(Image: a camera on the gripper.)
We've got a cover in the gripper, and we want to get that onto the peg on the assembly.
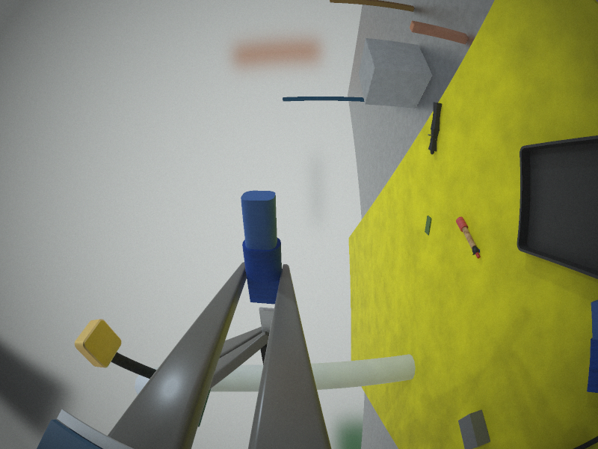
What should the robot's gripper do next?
It's lined up and straight, so slide it straight on.
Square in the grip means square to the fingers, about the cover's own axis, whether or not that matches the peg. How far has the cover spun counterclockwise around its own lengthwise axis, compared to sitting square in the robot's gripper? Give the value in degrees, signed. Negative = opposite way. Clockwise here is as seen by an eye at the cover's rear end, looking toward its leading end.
0
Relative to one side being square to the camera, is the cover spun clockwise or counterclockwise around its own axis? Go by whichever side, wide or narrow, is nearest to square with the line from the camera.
Clockwise
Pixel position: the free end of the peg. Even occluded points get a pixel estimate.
(267, 309)
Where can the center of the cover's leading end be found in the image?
(266, 298)
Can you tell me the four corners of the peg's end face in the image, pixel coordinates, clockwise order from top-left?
(259, 307), (276, 308), (275, 311), (258, 309)
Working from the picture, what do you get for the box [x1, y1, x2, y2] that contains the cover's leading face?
[250, 291, 282, 304]
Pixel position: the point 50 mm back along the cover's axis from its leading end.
(260, 231)
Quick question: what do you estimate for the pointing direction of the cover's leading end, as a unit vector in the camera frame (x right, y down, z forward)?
[-0.01, 0.89, 0.46]
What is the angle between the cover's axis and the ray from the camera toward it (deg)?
46°
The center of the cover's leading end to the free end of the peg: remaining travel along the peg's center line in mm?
10.6 mm
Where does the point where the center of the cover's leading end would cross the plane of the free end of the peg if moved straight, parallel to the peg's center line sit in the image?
(267, 309)
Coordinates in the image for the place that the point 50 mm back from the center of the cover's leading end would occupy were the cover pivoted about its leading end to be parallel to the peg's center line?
(260, 231)
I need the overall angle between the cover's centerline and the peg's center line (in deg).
0°
